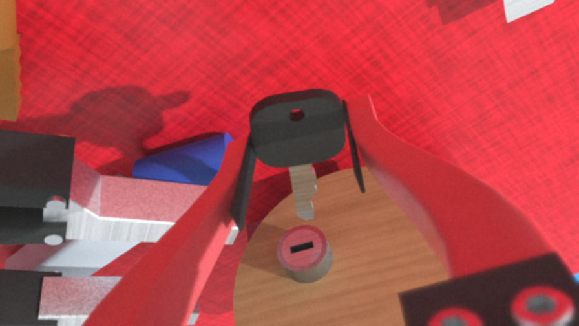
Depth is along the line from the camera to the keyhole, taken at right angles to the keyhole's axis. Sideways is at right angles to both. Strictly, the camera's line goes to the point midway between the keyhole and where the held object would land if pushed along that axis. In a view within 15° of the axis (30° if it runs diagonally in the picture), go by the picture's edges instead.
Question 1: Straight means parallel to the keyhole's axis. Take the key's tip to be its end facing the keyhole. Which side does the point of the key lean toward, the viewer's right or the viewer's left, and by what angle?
The viewer's left, 9°
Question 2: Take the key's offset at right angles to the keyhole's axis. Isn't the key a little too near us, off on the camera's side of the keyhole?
No
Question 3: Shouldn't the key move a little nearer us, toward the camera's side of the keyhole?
Yes
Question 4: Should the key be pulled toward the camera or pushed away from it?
pulled
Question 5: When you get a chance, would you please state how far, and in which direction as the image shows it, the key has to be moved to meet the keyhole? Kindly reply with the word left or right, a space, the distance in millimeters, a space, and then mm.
left 6.4 mm
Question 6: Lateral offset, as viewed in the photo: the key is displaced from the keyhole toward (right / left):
Right
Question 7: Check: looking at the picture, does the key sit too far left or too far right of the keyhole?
Too far right
